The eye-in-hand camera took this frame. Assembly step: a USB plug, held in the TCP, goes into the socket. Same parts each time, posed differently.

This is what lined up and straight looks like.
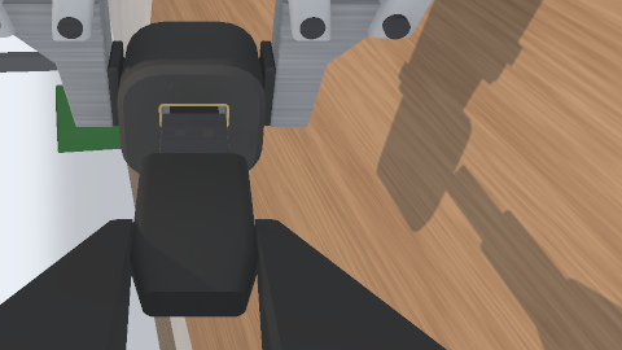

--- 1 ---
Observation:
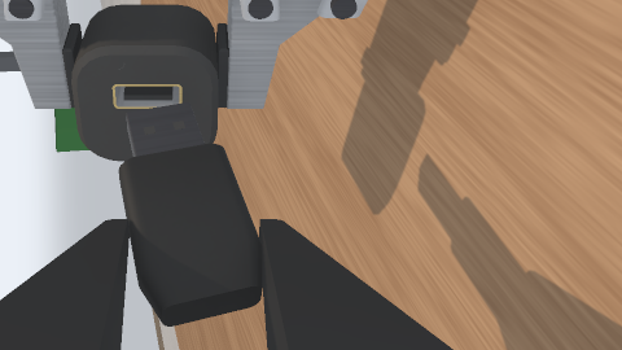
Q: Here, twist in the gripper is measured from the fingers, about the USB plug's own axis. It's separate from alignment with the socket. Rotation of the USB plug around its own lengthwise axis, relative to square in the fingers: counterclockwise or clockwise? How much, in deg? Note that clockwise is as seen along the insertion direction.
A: clockwise, 1°
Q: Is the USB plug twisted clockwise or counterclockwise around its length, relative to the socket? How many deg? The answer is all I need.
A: 0°
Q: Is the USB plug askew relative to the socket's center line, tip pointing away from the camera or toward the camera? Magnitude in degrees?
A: toward, 4°
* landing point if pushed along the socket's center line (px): [159, 97]

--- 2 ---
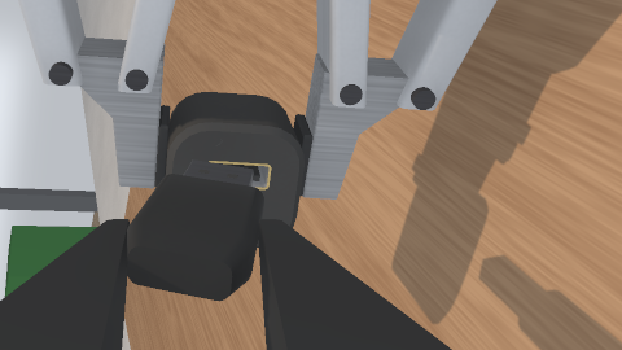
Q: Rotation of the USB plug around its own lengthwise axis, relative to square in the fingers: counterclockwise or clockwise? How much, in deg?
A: clockwise, 5°
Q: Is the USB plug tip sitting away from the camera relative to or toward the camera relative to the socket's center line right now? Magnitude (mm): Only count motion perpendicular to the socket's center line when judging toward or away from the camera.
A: toward, 4.3 mm
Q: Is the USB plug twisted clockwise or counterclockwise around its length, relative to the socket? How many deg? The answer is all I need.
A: 0°
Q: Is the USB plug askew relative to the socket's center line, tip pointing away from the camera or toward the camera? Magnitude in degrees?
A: away, 12°
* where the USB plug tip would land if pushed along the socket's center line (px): [219, 159]

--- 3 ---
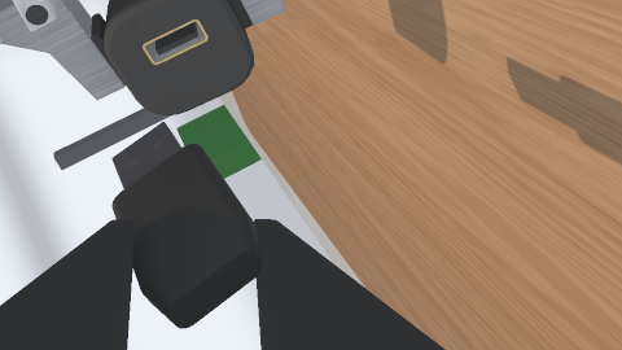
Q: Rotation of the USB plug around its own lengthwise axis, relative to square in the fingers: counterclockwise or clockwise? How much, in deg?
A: counterclockwise, 30°
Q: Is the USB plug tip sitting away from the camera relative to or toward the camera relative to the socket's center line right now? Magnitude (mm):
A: away, 11.4 mm
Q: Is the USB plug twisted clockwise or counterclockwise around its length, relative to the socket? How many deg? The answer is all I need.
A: counterclockwise, 2°
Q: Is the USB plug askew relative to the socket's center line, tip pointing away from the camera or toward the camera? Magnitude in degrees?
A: away, 7°
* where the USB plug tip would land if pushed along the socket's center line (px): [142, 89]

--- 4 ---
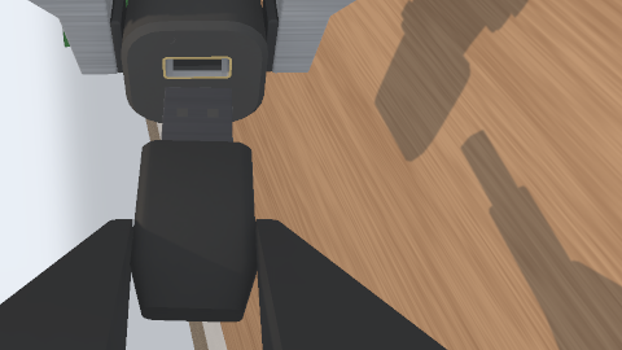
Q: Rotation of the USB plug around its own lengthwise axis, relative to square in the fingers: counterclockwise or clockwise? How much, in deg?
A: 0°
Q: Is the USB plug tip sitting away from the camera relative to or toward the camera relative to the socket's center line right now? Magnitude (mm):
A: toward, 1.6 mm
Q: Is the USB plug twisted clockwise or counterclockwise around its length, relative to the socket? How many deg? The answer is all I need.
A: clockwise, 1°
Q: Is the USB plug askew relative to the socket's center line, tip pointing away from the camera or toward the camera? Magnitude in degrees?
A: toward, 5°
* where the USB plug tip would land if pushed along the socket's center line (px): [198, 61]

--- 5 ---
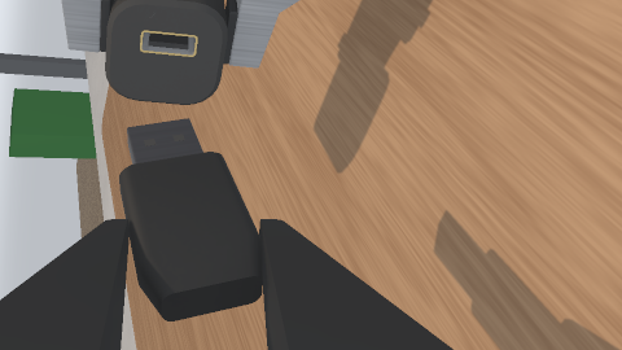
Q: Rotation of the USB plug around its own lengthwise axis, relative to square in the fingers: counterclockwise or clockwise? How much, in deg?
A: 0°
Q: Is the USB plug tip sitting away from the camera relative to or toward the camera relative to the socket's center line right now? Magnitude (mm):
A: away, 1.5 mm
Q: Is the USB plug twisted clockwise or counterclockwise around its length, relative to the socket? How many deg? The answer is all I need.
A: counterclockwise, 7°
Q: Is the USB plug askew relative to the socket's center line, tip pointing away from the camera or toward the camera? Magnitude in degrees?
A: away, 3°
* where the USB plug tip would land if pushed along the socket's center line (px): [165, 48]

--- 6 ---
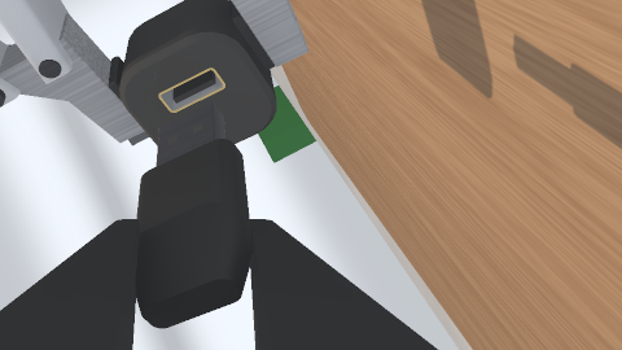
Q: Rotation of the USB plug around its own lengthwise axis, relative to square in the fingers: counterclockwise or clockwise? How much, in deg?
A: counterclockwise, 31°
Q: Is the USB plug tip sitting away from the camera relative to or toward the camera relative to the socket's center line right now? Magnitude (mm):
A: toward, 0.1 mm
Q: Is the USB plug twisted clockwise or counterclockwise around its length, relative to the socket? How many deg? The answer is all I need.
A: 0°
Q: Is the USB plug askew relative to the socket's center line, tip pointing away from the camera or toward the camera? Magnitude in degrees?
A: 0°
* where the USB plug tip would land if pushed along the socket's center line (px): [191, 90]

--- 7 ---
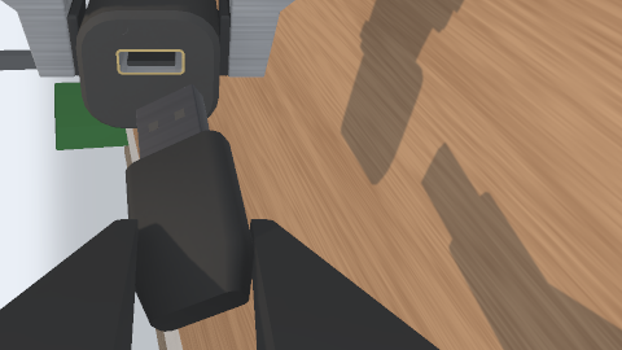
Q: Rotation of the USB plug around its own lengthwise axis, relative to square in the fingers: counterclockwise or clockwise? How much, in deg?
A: counterclockwise, 28°
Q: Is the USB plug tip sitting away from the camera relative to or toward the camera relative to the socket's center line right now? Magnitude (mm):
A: away, 1.6 mm
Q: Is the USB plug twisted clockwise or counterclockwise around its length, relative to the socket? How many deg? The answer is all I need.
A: counterclockwise, 29°
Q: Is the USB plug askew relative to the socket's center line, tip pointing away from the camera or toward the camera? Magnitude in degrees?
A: toward, 11°
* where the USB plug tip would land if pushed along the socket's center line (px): [171, 70]
